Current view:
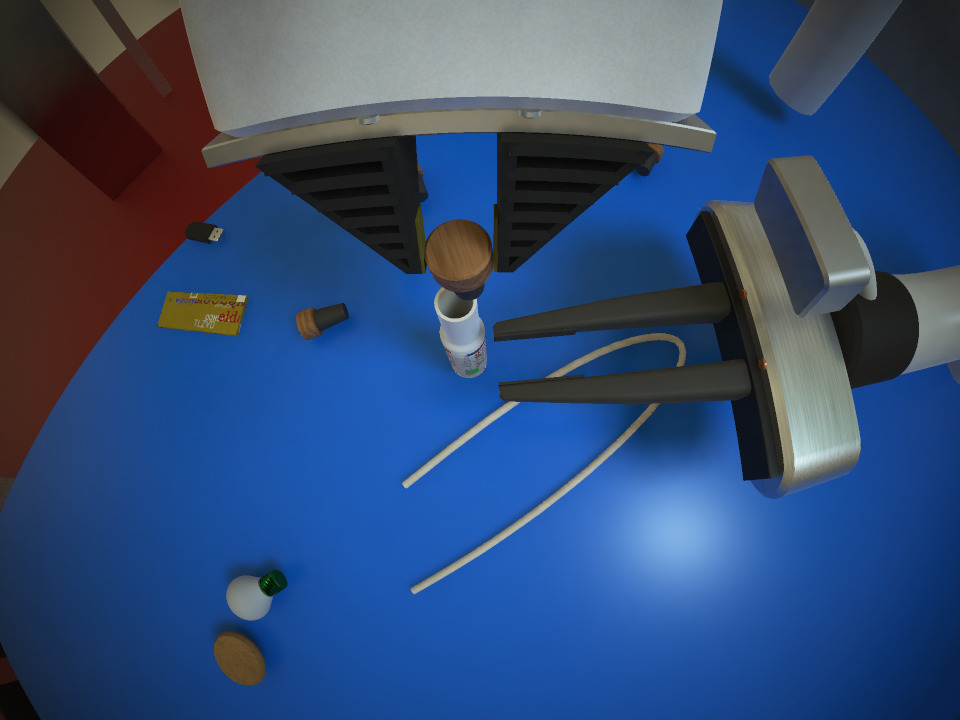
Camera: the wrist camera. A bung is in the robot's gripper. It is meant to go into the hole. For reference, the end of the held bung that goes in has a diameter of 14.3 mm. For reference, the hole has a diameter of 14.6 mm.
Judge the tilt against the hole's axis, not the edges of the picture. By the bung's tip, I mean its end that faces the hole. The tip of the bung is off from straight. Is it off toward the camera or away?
away
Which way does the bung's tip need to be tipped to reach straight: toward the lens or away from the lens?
Toward the lens, by 4°.
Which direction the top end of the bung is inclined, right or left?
It is inclined to the left.
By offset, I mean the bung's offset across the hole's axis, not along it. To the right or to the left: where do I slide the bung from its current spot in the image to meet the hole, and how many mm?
To the left, 6.2 mm
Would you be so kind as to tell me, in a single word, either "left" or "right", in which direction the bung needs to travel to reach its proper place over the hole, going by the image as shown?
left
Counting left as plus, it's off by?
-6.2 mm
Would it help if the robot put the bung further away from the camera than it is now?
Yes
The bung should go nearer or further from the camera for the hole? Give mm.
Further, 2.5 mm.
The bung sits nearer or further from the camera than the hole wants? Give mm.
Nearer, 2.5 mm.
